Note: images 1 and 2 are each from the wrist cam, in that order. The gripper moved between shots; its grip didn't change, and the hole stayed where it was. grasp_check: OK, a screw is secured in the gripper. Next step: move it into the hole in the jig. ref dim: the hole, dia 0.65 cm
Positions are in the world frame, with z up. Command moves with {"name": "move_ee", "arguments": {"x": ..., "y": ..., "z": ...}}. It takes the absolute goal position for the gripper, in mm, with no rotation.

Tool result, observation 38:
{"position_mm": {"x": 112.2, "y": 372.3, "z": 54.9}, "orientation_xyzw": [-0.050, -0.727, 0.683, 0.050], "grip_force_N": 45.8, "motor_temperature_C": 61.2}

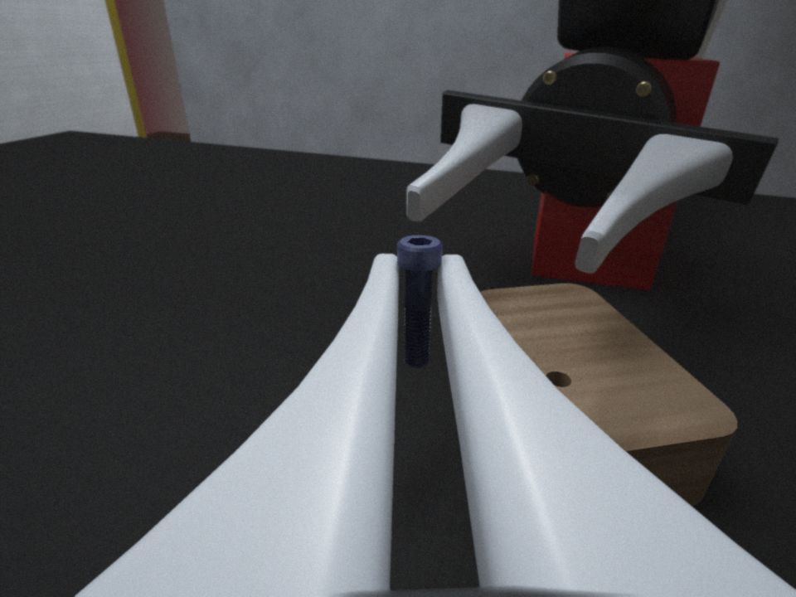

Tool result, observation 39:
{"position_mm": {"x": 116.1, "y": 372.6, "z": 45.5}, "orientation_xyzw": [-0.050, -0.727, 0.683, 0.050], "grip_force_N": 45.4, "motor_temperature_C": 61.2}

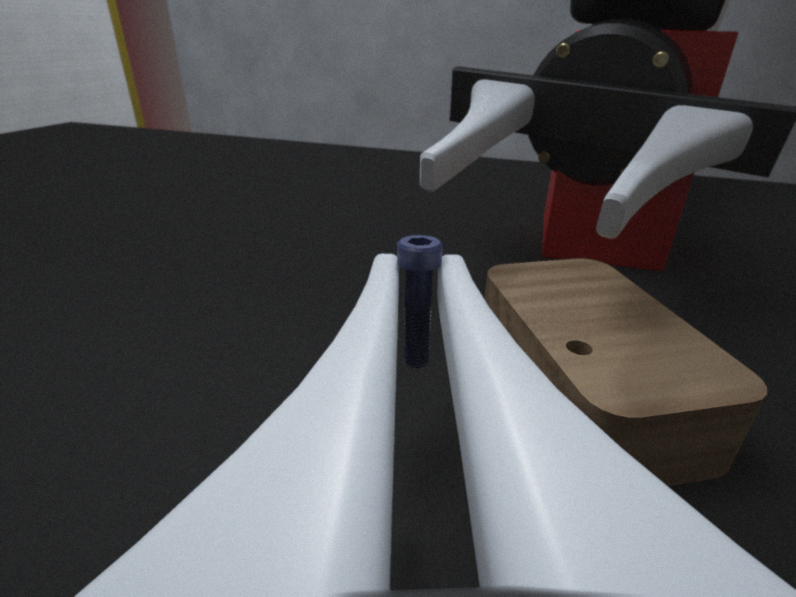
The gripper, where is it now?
{"x": 116.1, "y": 372.6, "z": 45.5}
